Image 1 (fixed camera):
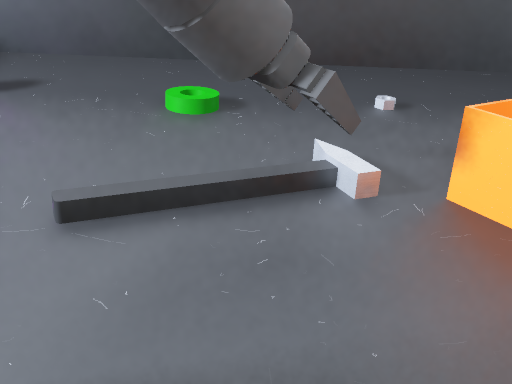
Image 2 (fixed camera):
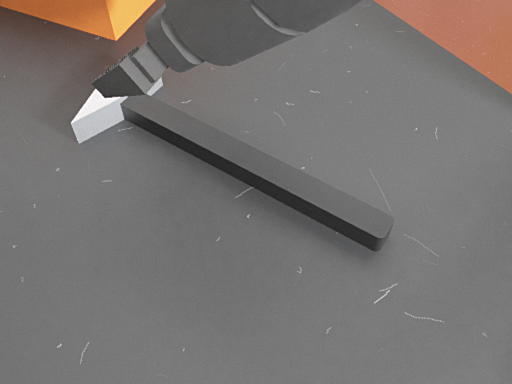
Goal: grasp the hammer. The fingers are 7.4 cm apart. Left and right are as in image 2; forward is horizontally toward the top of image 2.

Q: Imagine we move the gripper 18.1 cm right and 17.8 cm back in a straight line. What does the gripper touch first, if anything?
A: Nothing
